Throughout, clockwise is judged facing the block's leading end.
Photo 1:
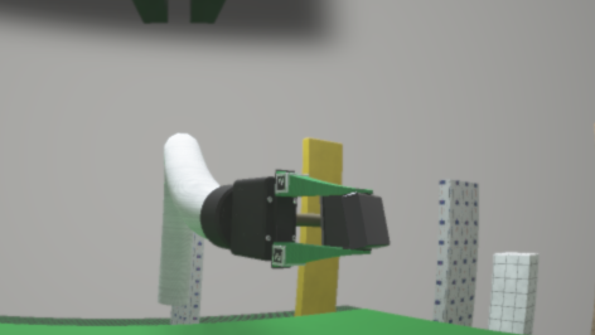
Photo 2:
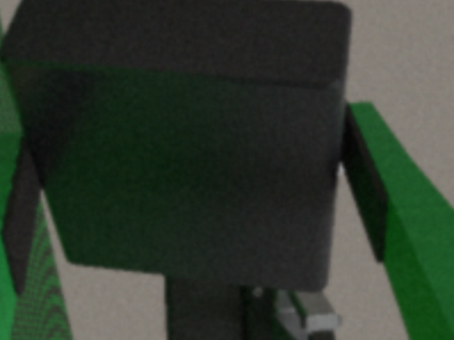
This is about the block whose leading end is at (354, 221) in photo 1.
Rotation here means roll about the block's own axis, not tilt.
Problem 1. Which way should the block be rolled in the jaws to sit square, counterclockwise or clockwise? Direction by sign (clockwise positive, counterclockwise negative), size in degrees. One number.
15
